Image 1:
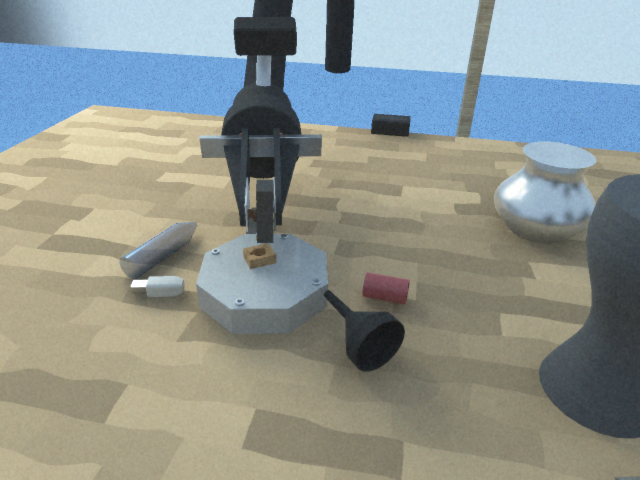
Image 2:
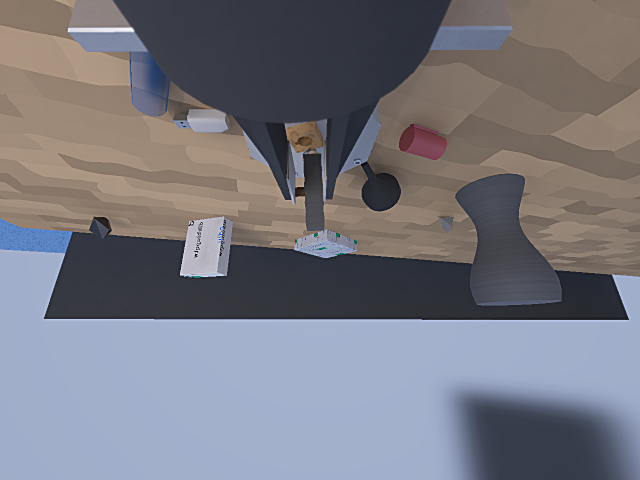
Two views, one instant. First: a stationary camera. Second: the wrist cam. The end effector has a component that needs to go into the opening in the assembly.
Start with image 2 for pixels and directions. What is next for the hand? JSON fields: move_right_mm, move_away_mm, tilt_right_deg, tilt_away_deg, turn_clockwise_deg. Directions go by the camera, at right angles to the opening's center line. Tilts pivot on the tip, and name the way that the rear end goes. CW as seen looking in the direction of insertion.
{"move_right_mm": -4.6, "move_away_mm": 1.9, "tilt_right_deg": -3, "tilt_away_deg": -12, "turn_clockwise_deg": -19}
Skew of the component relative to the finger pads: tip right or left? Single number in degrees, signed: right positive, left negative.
-2.2
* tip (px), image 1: [265, 242]
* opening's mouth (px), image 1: [259, 251]
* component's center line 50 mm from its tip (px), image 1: [265, 192]
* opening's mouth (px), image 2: [305, 142]
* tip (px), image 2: [311, 148]
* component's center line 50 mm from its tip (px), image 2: [315, 220]
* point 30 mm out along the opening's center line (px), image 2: [304, 179]
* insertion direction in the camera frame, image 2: [0.00, -0.95, 0.32]
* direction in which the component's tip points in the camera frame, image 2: [-0.05, -0.99, 0.11]
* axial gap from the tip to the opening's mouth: 7 mm
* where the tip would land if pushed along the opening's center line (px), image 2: [311, 140]
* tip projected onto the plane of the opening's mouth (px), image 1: [265, 250]
